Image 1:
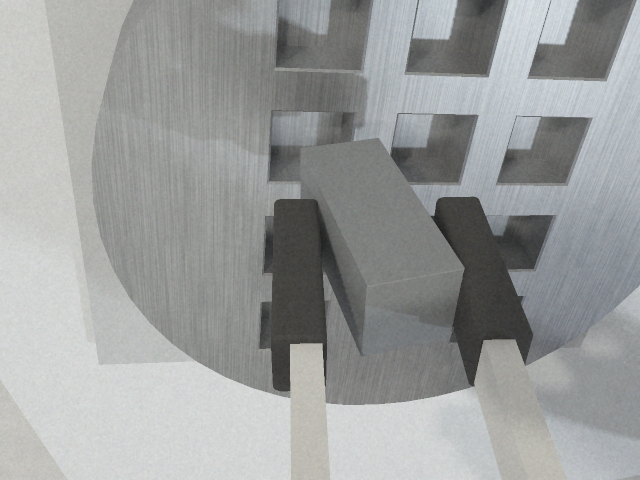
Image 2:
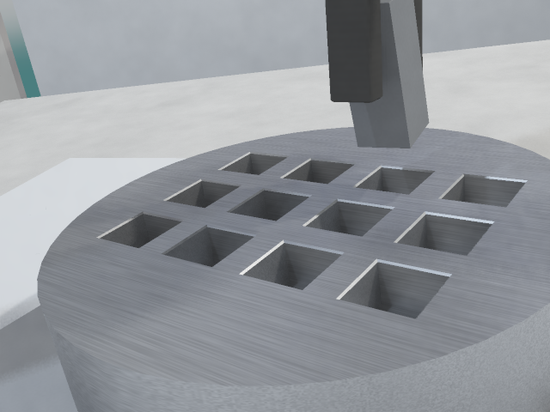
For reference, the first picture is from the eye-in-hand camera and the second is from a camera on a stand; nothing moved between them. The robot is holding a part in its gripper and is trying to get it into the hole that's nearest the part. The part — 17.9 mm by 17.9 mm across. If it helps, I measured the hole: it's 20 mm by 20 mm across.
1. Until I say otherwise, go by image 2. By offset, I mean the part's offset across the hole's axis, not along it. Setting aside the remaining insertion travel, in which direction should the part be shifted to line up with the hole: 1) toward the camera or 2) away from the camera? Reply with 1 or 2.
2
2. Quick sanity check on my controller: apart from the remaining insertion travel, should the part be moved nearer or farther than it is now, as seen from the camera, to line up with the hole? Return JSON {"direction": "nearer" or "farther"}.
{"direction": "farther"}
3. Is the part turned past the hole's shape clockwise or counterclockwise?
counterclockwise
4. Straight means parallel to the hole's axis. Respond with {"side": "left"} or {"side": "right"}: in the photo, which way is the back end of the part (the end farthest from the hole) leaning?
{"side": "left"}
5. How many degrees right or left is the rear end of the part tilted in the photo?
4° left.
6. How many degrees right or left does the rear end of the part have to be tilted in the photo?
4° right.
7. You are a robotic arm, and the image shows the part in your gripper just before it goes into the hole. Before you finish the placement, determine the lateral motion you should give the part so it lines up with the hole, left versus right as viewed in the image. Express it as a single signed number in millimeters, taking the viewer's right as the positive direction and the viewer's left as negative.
-1 mm
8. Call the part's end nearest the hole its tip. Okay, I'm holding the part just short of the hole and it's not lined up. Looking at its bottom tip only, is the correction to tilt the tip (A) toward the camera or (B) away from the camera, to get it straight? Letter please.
A
